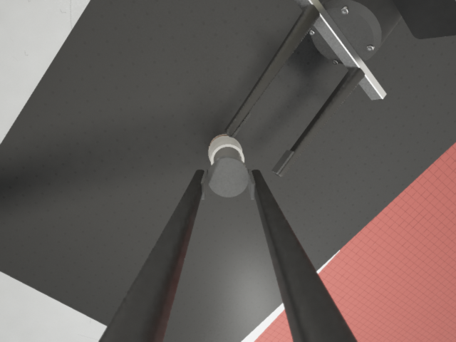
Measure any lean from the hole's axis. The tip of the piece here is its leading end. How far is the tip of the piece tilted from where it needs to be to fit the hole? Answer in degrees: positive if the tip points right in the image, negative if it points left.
+7°
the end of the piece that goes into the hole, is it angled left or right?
right
